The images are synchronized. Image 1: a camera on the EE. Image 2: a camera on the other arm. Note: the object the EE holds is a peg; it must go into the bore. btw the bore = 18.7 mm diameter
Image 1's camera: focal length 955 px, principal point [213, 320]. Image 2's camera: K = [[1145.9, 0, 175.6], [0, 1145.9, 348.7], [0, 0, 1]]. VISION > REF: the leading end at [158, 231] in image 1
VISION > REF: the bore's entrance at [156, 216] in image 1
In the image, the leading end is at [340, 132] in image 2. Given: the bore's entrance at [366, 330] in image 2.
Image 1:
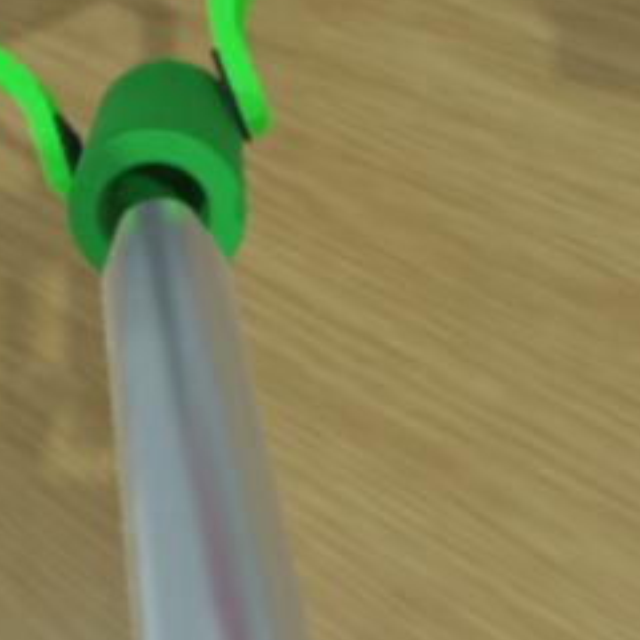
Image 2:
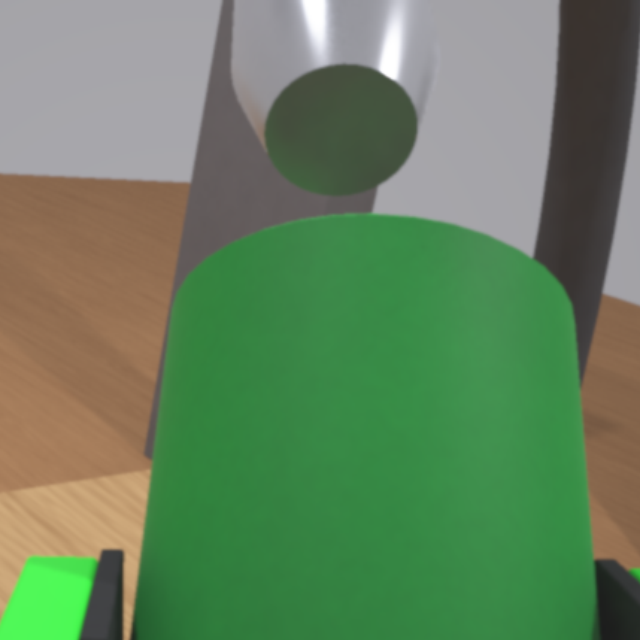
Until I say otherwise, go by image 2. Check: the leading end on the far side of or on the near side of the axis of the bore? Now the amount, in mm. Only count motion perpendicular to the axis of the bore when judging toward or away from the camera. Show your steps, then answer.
Image 2: leading end at [340, 132], bore at [366, 330]
Image 1: leading end at [158, 231], bore at [156, 216]
Let g be the gap along the axis, d the offset away from image 2's camera, and s the offset to the right in image 2
s ≈ -2.6 mm
In image 2 it looks 16.2 mm out along the axis: 0.85 g - 0.53 d - 0.01 s = 16.2
In image 1 it looks 2.2 mm out along the axis: 0.41 g + 0.83 d + 0.37 s = 2.2
Solving: g = 16.4 mm, d = -4.3 mm
So: 4.3 mm to the near side
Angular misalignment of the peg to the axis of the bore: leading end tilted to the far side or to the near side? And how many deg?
17° to the near side
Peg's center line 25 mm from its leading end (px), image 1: [177, 351]
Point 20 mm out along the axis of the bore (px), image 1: [148, 270]
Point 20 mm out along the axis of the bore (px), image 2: [372, 134]
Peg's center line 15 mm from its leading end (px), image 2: [332, 45]
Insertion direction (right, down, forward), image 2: [-0.11, 0.86, -0.50]
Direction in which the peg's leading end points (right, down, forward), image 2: [-0.06, 0.67, -0.74]
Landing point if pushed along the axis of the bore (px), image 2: [333, 299]
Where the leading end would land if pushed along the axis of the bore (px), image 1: [163, 189]
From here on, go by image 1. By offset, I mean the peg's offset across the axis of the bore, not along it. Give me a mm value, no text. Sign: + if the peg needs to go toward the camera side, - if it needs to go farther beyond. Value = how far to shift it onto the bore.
-5.0
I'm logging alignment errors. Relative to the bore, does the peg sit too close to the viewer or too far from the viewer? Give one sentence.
It sits too close to the viewer.
